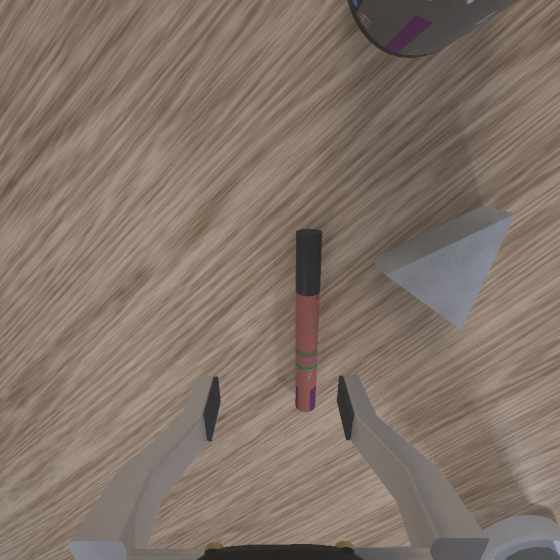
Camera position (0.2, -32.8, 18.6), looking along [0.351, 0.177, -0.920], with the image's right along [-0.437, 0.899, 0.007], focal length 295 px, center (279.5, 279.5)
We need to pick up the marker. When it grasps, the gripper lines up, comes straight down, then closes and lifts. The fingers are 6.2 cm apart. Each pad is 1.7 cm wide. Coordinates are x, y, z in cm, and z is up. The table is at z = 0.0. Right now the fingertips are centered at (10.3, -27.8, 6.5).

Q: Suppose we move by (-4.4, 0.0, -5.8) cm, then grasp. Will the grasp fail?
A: No.

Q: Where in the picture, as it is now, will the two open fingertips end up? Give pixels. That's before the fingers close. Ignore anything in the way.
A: (261, 277) and (356, 276)

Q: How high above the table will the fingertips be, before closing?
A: 0.8 cm
